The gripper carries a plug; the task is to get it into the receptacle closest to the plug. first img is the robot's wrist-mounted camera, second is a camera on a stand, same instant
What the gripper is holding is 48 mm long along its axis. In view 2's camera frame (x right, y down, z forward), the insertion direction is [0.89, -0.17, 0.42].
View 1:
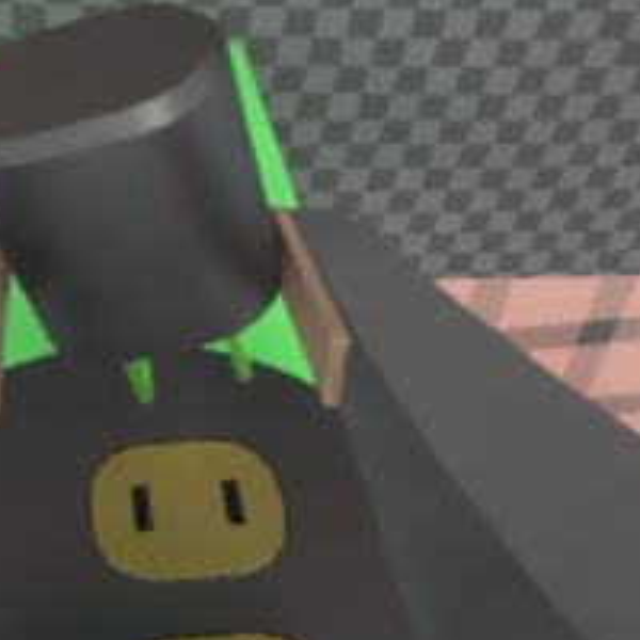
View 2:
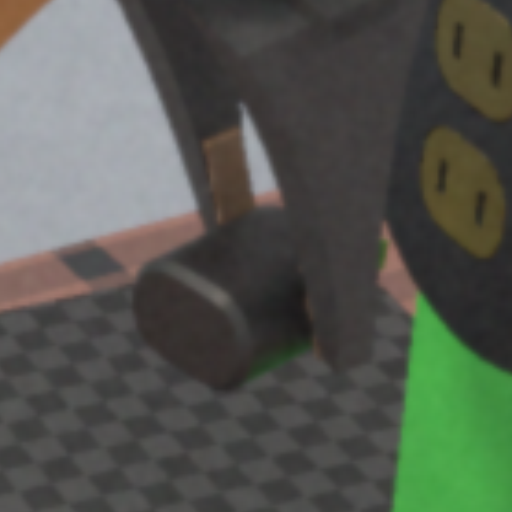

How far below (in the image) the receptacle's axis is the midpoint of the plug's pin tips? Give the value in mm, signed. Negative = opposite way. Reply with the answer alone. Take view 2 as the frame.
3.8
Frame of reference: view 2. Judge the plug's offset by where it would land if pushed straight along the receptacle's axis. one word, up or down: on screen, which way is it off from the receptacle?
down
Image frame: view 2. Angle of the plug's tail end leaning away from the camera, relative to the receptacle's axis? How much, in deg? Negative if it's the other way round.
-15
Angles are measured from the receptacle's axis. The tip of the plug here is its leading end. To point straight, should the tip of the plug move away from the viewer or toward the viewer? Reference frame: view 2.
toward
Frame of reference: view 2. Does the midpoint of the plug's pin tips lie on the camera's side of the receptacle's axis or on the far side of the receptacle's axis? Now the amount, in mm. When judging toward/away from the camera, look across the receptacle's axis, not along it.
Far side, 2.7 mm
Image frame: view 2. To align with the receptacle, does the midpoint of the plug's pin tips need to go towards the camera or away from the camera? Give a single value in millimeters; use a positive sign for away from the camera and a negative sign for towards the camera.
-2.7
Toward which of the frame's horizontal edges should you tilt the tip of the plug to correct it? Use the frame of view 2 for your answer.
Toward the bottom edge
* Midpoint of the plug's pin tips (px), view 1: [194, 373]
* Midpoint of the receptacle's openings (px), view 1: [187, 504]
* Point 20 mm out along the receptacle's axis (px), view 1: [198, 414]
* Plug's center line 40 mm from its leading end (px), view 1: [101, 133]
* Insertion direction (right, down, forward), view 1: [-0.03, 0.75, 0.66]
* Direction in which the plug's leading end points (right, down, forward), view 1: [0.28, 0.70, 0.65]
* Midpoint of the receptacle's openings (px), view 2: [461, 192]
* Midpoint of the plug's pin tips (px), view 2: [358, 237]
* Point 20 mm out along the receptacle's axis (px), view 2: [371, 213]
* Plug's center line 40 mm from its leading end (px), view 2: [215, 312]
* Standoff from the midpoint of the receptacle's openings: 22.4 mm
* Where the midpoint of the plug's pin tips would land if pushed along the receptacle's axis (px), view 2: [458, 213]
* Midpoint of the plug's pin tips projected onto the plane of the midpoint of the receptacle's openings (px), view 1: [183, 476]
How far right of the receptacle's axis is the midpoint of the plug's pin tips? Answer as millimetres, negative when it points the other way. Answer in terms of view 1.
-1.1
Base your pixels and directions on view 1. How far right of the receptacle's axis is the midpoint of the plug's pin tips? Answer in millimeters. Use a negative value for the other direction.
-1.1
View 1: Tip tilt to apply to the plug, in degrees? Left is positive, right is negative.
+17°
